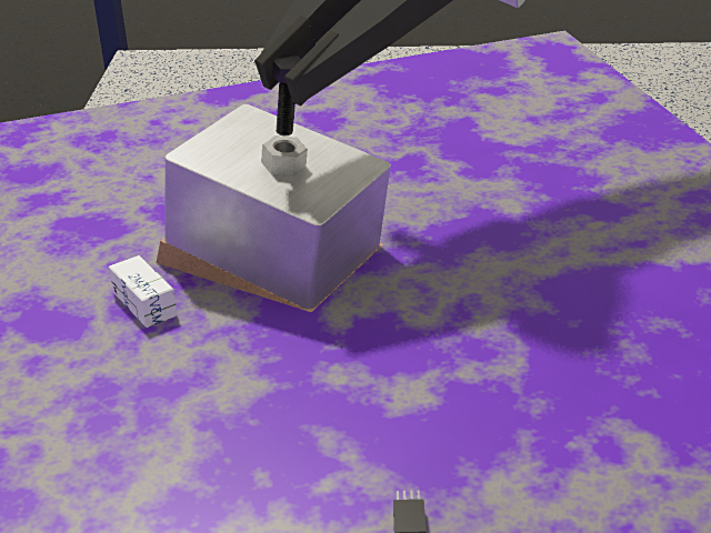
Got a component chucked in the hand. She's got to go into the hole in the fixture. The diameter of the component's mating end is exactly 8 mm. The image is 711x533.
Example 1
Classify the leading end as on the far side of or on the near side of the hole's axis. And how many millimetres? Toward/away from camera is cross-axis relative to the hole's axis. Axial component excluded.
0.4 mm to the near side
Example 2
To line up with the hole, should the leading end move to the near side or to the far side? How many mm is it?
0.4 mm to the far side
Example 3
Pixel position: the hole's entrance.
(284, 146)
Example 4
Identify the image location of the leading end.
(284, 131)
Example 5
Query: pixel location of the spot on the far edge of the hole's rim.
(285, 140)
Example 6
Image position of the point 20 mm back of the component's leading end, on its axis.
(287, 93)
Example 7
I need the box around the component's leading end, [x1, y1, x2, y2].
[275, 127, 292, 136]
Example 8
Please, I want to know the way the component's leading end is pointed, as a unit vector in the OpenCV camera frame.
[-0.10, 0.79, 0.60]
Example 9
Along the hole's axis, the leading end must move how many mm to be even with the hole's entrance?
7.8 mm
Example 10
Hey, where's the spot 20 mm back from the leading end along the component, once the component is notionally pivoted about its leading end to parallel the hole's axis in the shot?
(287, 93)
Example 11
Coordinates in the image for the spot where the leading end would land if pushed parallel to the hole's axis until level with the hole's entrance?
(283, 146)
